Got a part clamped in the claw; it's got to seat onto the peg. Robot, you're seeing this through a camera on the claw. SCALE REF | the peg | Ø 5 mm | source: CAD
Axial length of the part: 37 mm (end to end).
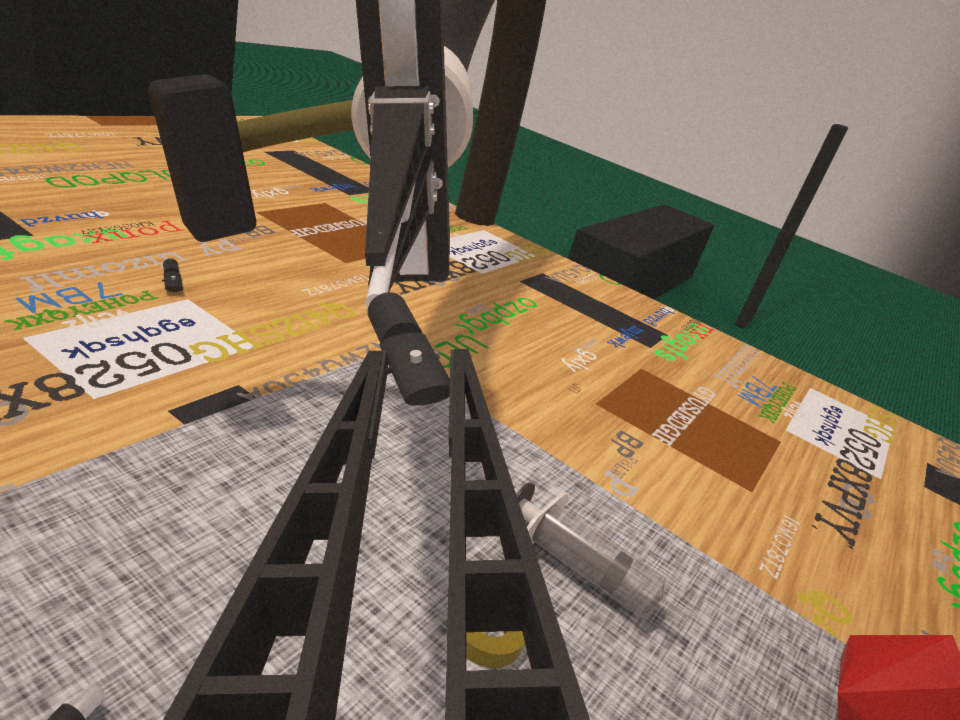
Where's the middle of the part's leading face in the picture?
(386, 309)
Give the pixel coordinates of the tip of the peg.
(375, 302)
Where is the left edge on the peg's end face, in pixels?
(365, 300)
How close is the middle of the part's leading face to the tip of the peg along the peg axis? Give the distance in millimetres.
4.0 mm
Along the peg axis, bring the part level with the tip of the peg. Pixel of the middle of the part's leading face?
(388, 301)
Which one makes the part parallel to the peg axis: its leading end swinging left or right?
right
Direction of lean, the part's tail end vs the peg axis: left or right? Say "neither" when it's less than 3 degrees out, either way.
right
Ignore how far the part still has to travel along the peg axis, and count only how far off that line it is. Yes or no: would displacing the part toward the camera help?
No
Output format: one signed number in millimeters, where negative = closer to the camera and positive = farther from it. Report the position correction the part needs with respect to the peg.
1.1
